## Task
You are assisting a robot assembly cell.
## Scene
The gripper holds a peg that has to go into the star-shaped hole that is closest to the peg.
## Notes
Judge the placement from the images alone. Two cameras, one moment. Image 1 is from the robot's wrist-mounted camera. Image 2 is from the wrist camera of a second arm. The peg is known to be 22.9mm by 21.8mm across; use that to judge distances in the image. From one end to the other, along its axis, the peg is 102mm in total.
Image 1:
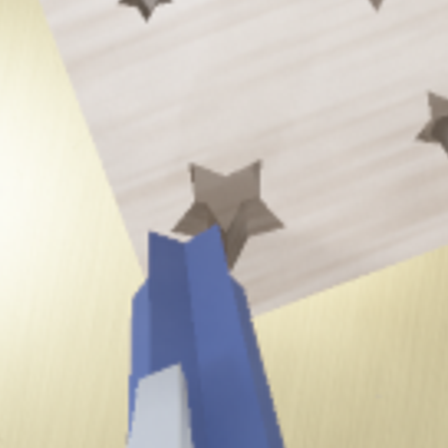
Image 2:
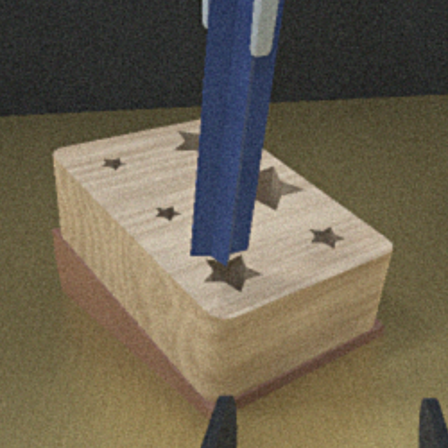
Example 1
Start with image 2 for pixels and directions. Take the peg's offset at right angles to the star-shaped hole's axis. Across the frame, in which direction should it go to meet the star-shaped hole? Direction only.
right
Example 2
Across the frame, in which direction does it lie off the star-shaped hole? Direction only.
left
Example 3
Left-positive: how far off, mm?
6.3 mm
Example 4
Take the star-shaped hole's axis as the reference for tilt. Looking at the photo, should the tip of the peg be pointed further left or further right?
It should be pointed further right.
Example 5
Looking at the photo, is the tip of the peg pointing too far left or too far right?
It's pointing too far left.
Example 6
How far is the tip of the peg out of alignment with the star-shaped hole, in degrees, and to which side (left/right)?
2 degrees, left
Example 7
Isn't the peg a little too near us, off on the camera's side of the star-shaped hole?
Yes
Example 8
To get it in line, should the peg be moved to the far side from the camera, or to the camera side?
To the far side from the camera, 10.5 mm.
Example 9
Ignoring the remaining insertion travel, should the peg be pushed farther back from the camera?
Yes.
